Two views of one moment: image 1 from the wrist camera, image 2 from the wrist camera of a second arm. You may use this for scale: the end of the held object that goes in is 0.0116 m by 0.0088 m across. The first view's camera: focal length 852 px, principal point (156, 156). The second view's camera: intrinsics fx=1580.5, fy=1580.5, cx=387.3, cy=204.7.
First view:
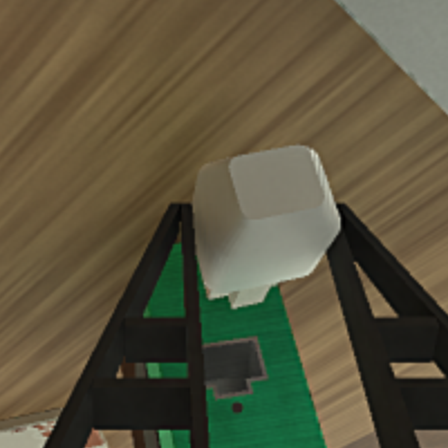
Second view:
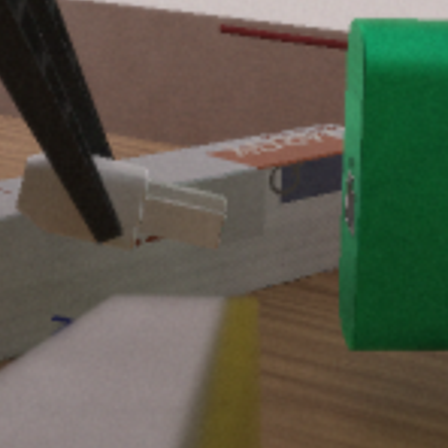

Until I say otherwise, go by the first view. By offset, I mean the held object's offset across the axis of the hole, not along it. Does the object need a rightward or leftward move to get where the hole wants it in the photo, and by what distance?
Rightward, 1 mm

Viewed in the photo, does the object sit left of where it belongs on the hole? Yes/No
Yes

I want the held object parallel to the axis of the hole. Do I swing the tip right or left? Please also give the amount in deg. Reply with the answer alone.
right, 4°

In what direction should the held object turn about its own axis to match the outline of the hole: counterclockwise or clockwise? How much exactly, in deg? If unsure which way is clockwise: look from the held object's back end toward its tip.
clockwise, 4°

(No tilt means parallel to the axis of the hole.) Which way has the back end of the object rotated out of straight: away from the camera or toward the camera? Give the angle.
Toward the camera, 12°

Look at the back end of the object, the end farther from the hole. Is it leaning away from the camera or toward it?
Toward it

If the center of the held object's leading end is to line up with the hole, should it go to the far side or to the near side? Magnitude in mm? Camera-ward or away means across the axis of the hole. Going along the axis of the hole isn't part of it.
near side, 4 mm

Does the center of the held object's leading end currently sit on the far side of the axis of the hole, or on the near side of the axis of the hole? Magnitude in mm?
far side, 4 mm
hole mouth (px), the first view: (226, 363)
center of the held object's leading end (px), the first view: (237, 273)
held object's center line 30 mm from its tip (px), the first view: (267, 202)
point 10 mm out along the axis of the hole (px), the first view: (230, 337)
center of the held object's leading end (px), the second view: (219, 226)
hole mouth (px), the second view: (350, 206)
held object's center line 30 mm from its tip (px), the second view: (59, 190)
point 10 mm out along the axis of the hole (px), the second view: (297, 206)
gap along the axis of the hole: 24 mm
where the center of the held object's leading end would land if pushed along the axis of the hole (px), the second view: (348, 227)
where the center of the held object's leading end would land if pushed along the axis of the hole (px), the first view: (225, 341)
